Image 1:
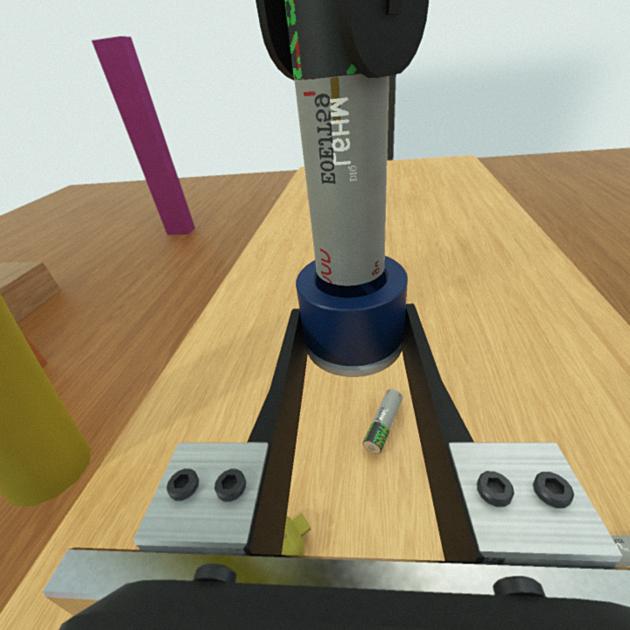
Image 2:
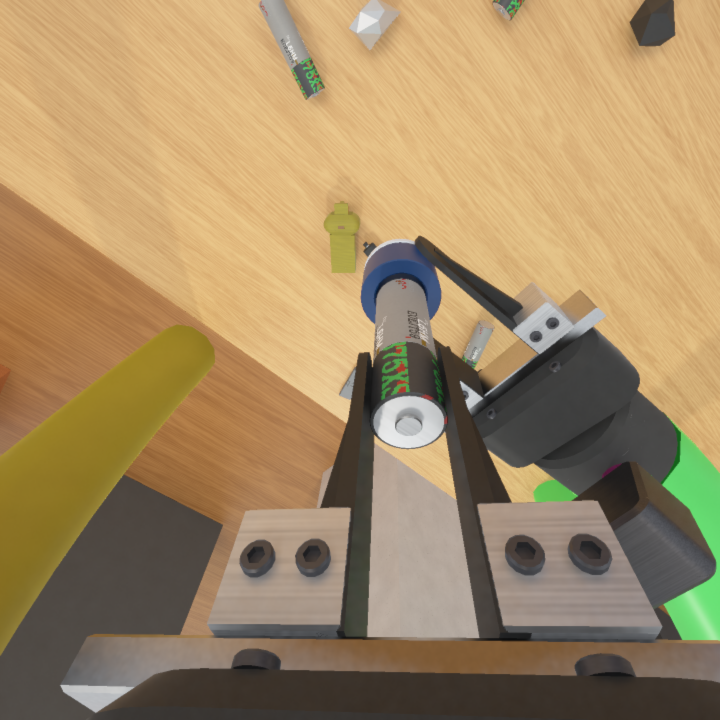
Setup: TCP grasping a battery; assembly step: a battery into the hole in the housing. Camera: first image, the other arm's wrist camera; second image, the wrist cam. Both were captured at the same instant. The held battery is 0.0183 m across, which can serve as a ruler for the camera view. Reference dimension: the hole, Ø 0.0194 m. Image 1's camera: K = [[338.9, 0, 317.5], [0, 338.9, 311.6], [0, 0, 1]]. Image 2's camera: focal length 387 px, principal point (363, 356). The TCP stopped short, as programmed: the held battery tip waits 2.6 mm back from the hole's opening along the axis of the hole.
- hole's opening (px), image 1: (350, 276)
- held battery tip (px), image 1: (350, 268)
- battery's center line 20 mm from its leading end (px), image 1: (346, 194)
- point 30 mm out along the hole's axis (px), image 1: (345, 160)
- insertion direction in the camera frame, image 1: [0.10, 0.79, 0.60]
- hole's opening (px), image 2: (400, 298)
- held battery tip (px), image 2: (400, 301)
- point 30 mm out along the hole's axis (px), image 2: (403, 339)
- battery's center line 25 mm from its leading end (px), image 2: (403, 335)
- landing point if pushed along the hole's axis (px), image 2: (400, 298)
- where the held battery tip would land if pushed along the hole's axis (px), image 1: (350, 276)

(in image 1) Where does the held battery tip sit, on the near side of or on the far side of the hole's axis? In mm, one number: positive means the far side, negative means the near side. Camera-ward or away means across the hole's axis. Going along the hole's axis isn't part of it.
0.0

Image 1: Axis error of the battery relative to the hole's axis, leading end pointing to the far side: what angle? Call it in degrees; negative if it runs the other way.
0.0
